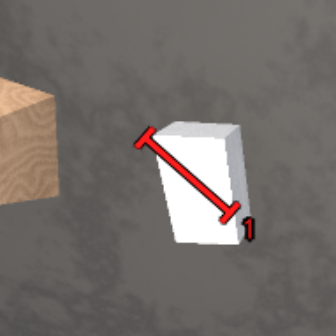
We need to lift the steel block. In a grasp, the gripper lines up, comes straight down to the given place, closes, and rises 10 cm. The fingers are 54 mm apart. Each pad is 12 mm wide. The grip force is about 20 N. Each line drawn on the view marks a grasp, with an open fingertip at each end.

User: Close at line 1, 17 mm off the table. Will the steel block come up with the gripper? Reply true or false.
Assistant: false
